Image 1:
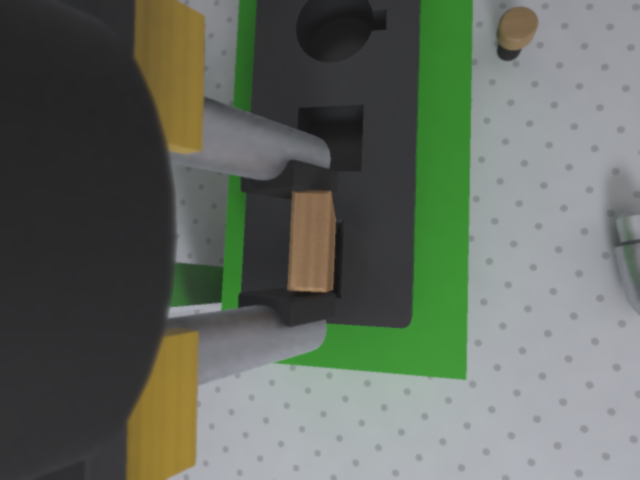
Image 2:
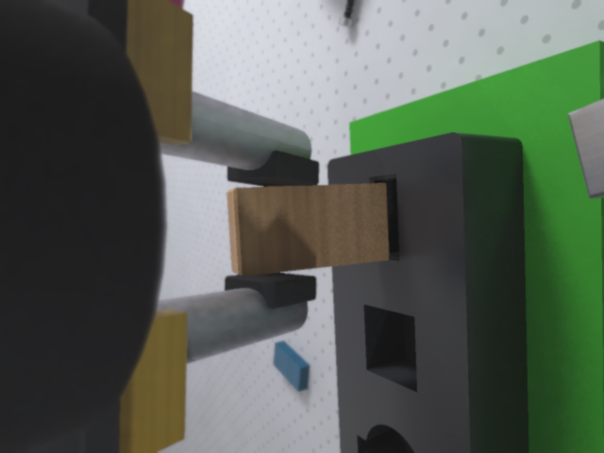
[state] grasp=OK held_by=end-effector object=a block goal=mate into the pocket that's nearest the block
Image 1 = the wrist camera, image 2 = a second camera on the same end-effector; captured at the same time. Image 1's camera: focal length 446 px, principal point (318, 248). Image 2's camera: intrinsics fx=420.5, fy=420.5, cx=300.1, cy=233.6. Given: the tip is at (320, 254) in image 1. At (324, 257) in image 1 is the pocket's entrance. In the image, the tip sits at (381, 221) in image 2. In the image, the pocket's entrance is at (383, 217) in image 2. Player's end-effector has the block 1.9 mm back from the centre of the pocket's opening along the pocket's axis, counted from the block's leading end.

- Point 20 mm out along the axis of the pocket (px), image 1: (309, 253)
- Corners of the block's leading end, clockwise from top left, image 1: (311, 221), (333, 222), (330, 287), (308, 286)
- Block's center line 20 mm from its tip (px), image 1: (316, 249)
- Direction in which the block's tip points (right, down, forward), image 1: [0.06, 0.08, 0.99]
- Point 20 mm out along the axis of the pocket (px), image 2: (332, 221)
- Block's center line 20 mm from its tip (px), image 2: (322, 225)
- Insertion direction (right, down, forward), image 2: [0.85, -0.07, 0.53]
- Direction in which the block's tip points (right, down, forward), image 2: [0.92, -0.07, 0.38]
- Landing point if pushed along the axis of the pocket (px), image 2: (385, 221)
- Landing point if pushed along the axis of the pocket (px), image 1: (322, 254)

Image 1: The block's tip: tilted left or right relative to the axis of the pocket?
Left

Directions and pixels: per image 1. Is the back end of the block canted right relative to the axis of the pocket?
Yes

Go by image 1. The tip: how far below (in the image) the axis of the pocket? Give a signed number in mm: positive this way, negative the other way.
-1
